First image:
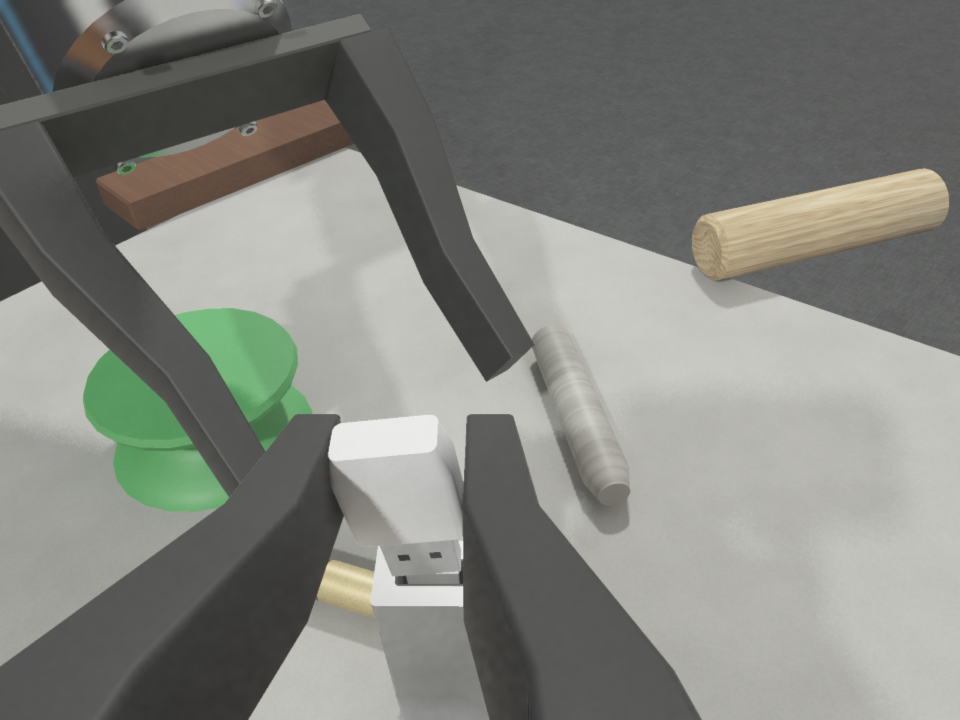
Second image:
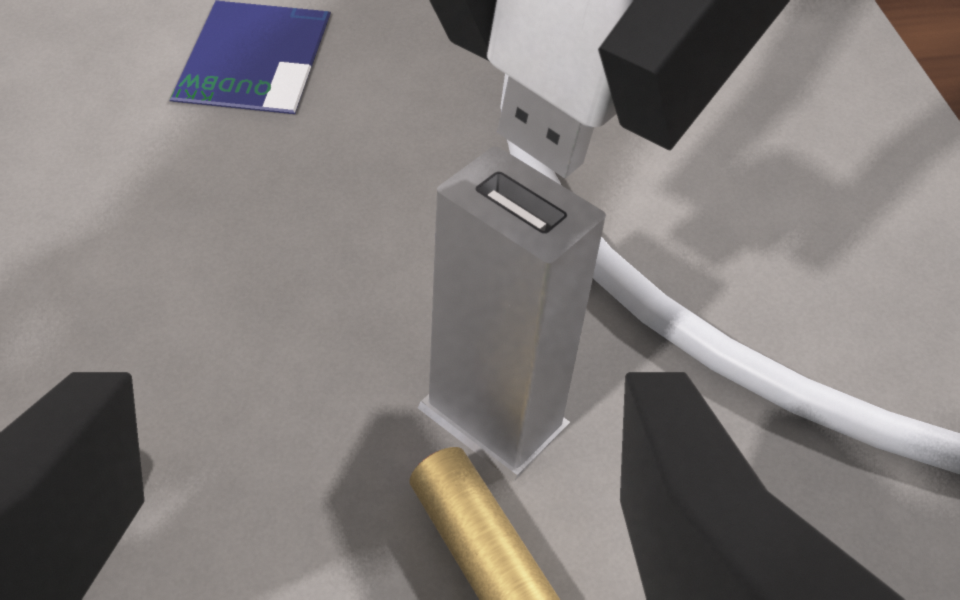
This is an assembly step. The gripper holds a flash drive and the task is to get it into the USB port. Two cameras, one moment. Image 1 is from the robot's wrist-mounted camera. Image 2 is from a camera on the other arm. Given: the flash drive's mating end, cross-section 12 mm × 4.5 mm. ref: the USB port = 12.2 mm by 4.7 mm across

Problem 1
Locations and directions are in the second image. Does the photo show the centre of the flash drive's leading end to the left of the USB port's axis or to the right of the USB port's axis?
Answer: right
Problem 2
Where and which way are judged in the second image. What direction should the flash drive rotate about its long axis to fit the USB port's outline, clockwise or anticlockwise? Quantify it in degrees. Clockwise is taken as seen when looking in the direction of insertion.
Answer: clockwise, 2°
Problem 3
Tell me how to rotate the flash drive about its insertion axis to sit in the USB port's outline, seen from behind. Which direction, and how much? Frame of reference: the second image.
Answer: Clockwise, 2 degrees
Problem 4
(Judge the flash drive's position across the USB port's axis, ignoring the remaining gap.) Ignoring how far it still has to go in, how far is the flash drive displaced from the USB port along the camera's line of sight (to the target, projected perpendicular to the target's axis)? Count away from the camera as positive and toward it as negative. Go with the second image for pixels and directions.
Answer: +3 mm
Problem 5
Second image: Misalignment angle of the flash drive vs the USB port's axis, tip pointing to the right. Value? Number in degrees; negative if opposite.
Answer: -5
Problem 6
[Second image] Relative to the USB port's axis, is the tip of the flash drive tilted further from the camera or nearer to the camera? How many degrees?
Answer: further, 3°
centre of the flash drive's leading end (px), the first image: x=426, y=563
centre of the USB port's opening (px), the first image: x=431, y=572
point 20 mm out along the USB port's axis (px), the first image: x=421, y=506
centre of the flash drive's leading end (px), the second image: x=539, y=148
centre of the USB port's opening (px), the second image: x=521, y=201
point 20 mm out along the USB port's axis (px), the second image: x=534, y=88
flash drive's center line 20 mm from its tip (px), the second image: x=569, y=31
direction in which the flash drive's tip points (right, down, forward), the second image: [-0.13, 0.60, 0.79]
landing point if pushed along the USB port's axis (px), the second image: x=534, y=190
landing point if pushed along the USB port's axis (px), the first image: x=430, y=587
